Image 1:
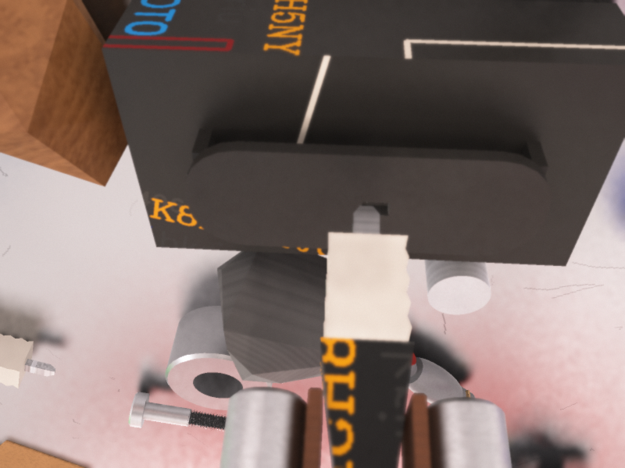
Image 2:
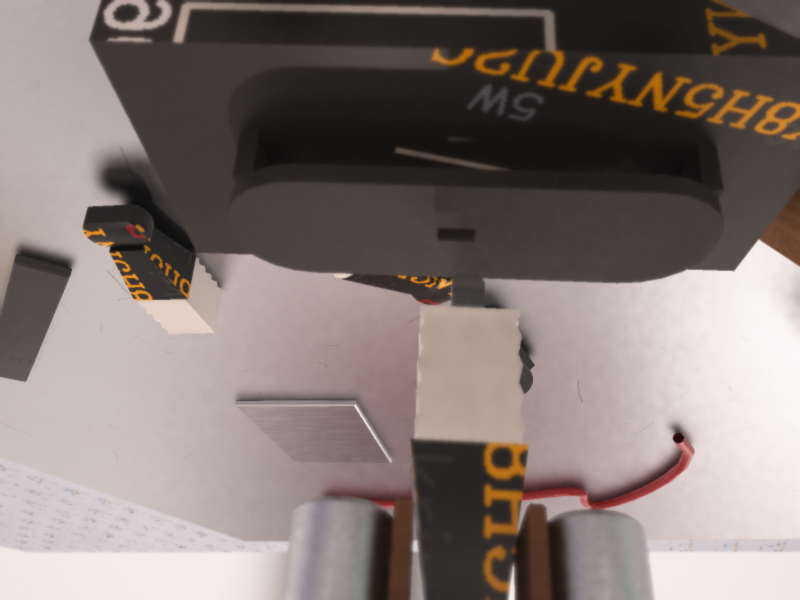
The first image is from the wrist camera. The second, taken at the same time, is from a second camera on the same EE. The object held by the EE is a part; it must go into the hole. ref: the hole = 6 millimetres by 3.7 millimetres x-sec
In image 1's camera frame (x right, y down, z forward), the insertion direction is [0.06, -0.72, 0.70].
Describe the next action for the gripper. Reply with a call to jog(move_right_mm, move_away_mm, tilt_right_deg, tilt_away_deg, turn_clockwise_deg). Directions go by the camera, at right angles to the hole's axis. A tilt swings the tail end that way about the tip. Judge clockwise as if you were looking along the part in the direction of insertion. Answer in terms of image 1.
jog(1.9, 4.7, 0, -9, 0)

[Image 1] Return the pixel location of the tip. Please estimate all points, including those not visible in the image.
(366, 208)

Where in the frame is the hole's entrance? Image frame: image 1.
(375, 209)

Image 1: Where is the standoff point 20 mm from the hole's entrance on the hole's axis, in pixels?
(376, 279)

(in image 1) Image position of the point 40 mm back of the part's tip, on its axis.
(364, 395)

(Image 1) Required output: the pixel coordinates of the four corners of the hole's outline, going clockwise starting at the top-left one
(362, 202), (389, 203), (388, 216), (361, 214)

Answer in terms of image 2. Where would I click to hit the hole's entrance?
(456, 234)

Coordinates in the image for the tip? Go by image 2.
(467, 274)

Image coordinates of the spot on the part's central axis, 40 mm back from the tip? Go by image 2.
(465, 511)

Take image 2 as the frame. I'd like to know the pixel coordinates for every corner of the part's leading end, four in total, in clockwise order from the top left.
(460, 271), (476, 271), (475, 277), (459, 276)

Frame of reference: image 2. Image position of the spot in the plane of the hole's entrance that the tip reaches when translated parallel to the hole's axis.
(468, 249)

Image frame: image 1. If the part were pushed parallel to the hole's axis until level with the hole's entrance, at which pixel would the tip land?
(366, 193)
